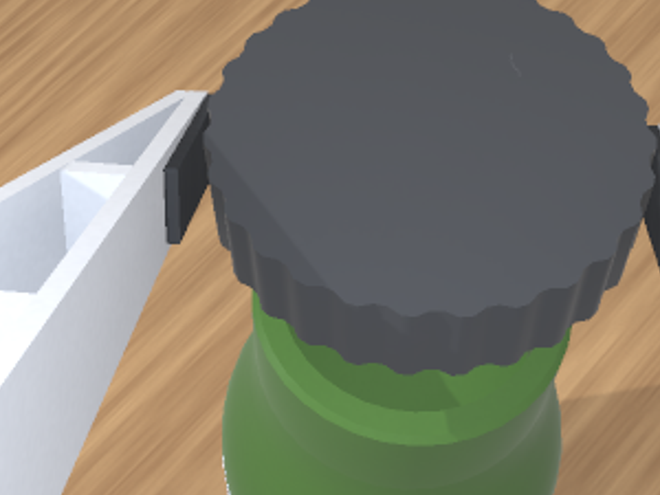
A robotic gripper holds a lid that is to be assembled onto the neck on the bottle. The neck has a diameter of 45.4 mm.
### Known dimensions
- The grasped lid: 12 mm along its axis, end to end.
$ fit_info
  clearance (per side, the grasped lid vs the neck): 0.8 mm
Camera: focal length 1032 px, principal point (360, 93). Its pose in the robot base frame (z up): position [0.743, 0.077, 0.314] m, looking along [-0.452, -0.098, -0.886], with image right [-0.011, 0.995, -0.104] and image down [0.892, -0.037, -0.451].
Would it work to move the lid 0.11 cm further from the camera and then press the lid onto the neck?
No. That move goes the wrong way. Swing the lid's rear end 3° to the right and 2° nearer to the camera, pivoting on its leading end. Move the lid 0.11 cm nearer to the camera. Then guide it straight on.
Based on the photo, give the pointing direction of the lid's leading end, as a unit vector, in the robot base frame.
[0.28, -0.10, -0.95]
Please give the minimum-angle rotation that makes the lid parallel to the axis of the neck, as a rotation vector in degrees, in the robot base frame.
[-2, 2, -1]
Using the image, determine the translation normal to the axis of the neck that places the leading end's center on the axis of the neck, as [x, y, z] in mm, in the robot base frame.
[1.1, 0.4, 0.2]
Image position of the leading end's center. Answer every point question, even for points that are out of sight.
(424, 184)
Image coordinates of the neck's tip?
(412, 285)
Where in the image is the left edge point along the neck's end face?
(261, 260)
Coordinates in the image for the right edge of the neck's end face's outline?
(567, 310)
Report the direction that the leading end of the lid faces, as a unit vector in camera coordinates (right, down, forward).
[0.00, 0.68, 0.73]
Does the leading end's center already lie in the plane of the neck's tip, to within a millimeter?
No
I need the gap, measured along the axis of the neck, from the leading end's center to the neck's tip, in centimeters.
2.26 cm
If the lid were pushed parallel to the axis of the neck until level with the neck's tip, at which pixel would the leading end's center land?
(410, 278)
